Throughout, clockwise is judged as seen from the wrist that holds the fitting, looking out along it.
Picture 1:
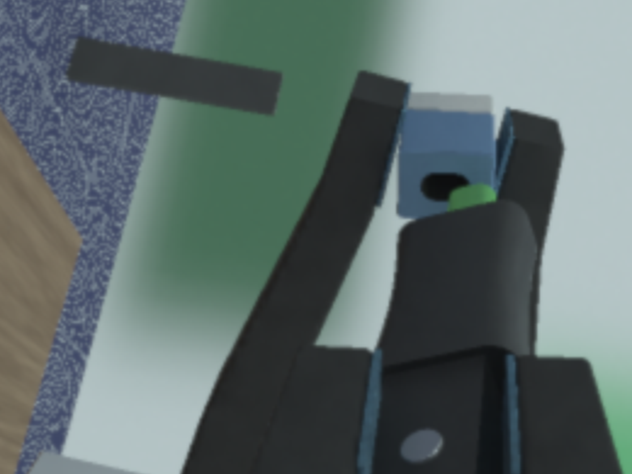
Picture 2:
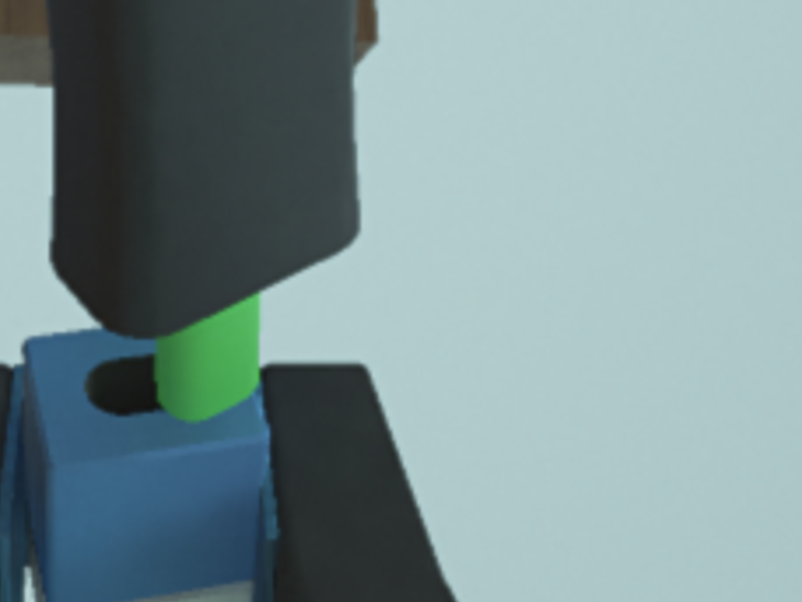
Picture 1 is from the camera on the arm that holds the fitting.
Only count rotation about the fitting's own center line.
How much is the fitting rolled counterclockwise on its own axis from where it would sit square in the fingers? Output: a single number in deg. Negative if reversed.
20
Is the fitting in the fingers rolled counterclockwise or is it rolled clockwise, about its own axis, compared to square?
counterclockwise
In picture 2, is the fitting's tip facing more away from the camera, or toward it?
away
